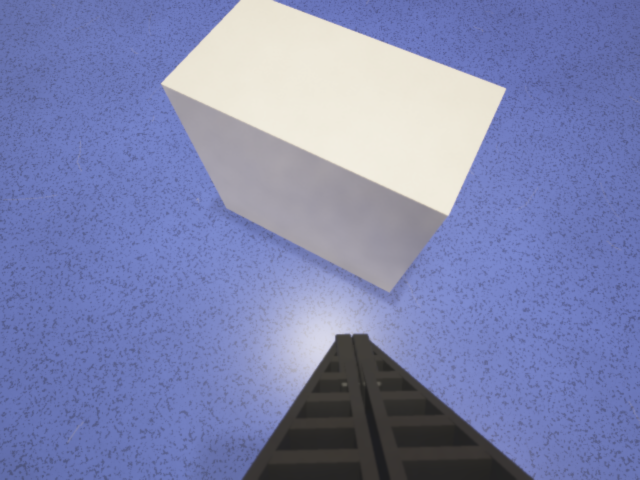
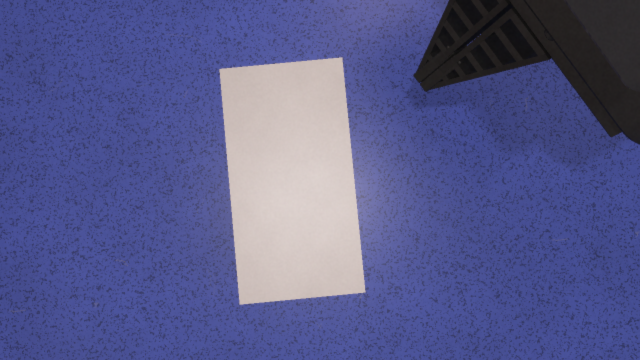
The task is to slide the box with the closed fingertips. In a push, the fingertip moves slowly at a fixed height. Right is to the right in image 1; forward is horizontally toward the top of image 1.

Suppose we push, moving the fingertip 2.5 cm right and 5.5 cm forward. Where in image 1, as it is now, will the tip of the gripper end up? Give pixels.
(415, 195)

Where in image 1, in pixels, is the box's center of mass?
(329, 164)

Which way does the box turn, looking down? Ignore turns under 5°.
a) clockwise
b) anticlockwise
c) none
b

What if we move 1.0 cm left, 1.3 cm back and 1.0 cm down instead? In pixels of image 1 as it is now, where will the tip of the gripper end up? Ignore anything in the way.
(317, 398)

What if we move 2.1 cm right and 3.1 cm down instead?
(397, 359)

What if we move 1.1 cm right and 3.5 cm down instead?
(370, 359)
